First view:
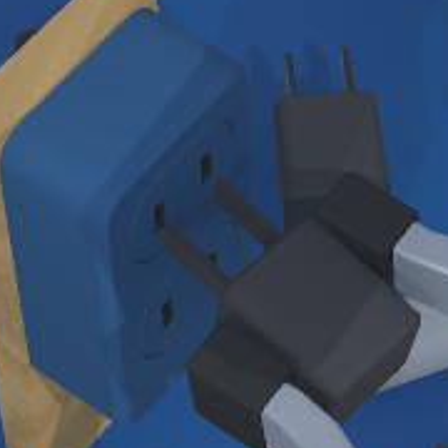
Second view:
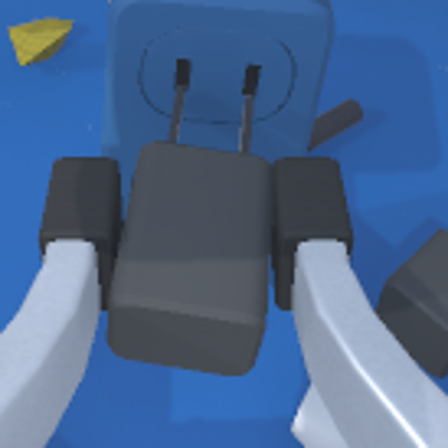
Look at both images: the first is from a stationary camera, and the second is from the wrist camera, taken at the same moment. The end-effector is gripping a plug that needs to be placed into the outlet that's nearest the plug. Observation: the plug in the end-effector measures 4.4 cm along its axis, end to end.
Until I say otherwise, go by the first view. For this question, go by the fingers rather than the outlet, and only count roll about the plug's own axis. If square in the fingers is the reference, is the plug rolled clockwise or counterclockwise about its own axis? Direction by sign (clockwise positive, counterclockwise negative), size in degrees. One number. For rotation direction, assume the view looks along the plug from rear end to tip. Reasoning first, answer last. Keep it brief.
Across its tip, its midline runs from (160, 234) to (218, 185)
Square in the fingers, that would run from (160, 236) to (219, 183)
So it's rolled about 5° clockwise
Final answer: 5
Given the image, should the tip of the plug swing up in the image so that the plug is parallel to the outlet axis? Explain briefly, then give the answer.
Tip at (189, 209)
30 mm back along its center line: (314, 324)
If it were straight, that would be at (329, 297)
The difference has a component of 30.7 px down in the image
At about 5.97 px/mm, that's 30.7 / 5.97 = 5.1 mm
Its rear end leans asin(5.1 / 30) = 10° that way, so its tip points up in the image
Final answer: No
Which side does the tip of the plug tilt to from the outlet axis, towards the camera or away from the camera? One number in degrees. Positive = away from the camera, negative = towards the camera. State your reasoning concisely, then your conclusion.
If it were straight, the plug would be seen about 68° from end-on
It's seen about 74° from end-on
Its rear end leans 74 - 68 = 6° away from the camera, so its tip points towards the camera
Final answer: -6
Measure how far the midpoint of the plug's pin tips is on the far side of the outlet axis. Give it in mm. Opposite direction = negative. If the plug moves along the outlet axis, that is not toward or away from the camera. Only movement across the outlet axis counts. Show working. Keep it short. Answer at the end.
The first view: tip at (189, 209), outlet at (183, 191)
The second view: tip at (214, 99), outlet at (217, 77)
Let g be the gap along the axis, d the offset away from the first view's camera, and s the offset downward in the first view
s ≈ 2.0 mm
In the first view it looks 2.7 mm out along the axis: 0.92 g + 0.38 d = 2.7
In the second view it looks 4.0 mm out along the axis: 0.66 g + 0.71 d + 0.25 s = 4.0
Solving: g = 1.5 mm, d = 3.6 mm
Final answer: 3.6
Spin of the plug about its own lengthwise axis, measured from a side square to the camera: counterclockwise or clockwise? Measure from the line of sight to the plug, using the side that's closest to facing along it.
Clockwise
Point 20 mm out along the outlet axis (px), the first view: (275, 249)
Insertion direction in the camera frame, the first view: [-0.82, -0.46, 0.35]
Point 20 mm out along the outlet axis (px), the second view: (220, 160)
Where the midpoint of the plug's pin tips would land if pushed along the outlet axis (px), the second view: (214, 95)
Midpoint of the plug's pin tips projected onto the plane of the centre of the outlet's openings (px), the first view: (183, 205)
